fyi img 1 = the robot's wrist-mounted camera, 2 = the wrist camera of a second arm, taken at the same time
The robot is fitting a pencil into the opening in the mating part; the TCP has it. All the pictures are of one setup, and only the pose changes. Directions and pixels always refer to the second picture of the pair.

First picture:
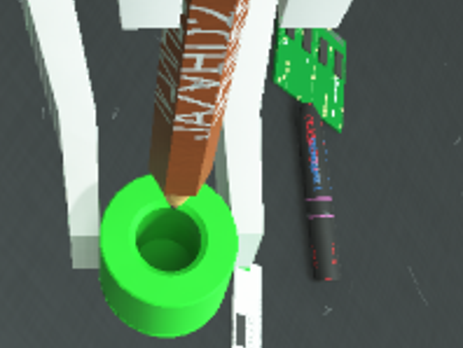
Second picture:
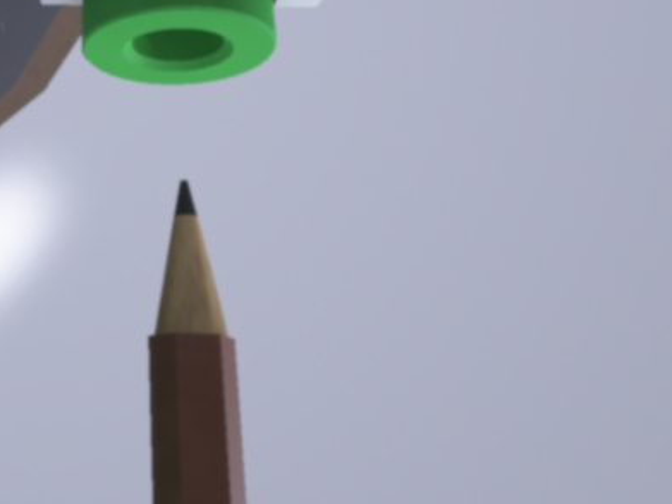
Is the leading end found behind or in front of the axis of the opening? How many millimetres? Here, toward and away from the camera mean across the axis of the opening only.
0 mm

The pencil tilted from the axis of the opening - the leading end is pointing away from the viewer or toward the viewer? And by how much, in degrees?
0°

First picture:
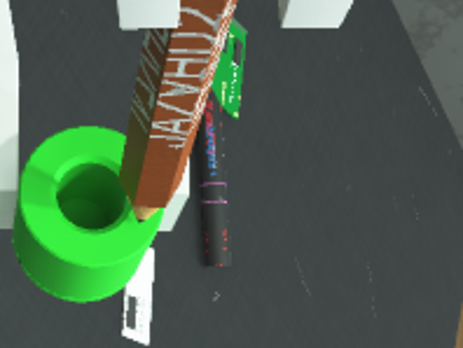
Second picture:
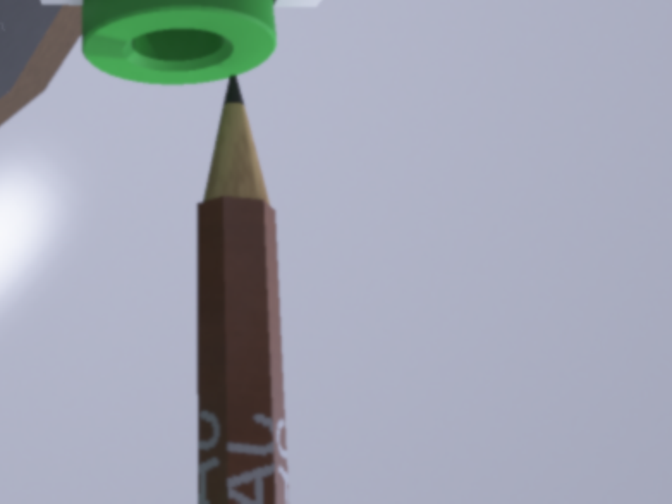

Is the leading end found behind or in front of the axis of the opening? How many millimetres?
Behind, 6 mm

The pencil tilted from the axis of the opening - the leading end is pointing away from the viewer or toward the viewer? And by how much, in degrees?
Away, 2°

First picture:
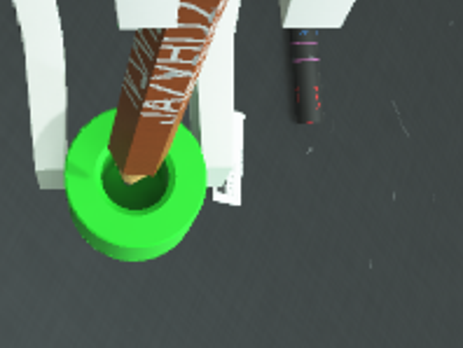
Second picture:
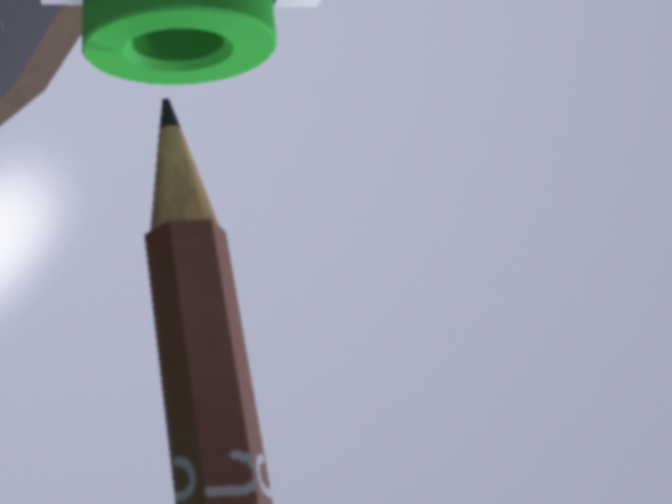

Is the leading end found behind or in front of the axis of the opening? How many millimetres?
Behind, 2 mm

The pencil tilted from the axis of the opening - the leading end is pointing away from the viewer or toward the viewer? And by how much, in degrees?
Away, 7°

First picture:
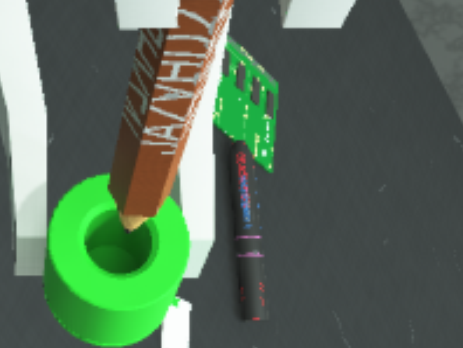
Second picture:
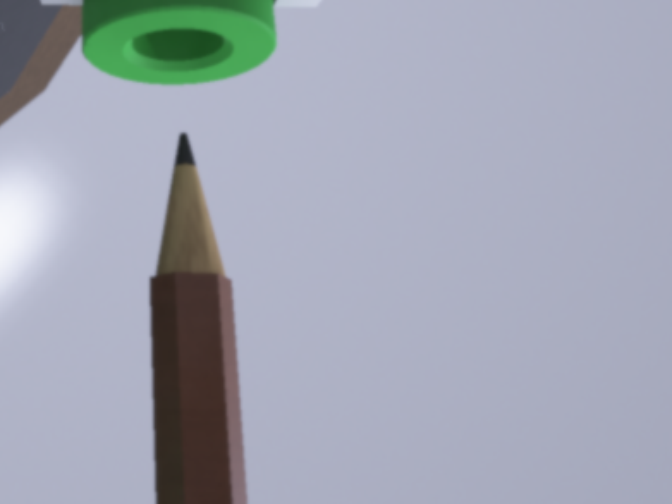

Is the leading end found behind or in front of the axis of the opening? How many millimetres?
Behind, 3 mm

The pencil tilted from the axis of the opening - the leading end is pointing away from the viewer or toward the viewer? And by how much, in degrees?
0°

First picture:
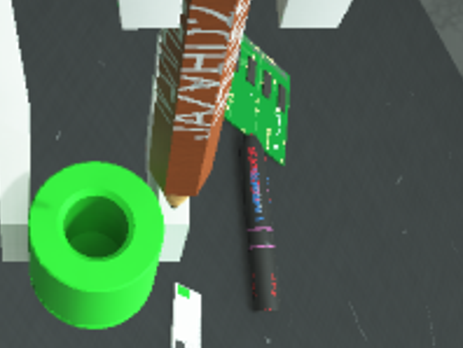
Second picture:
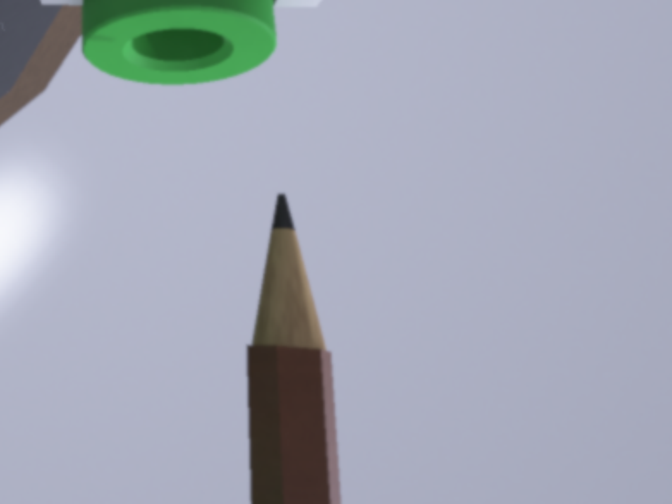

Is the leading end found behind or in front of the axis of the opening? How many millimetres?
Behind, 6 mm

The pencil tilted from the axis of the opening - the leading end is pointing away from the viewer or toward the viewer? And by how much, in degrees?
Toward, 2°
